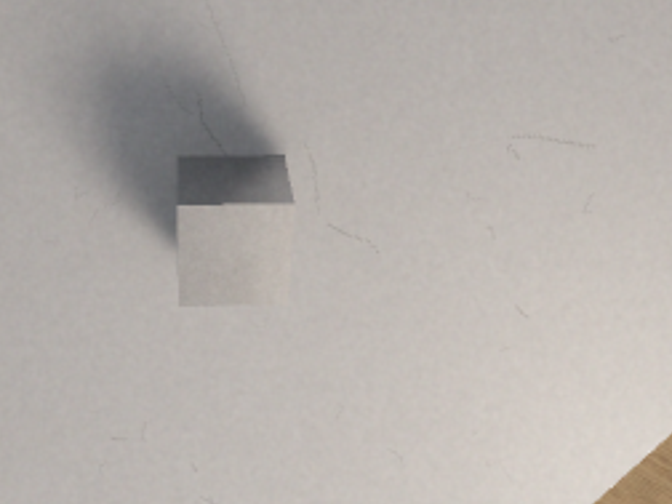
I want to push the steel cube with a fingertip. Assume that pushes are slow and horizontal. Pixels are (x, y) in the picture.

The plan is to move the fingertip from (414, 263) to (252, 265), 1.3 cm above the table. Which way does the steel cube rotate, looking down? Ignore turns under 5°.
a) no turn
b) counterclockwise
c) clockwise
c
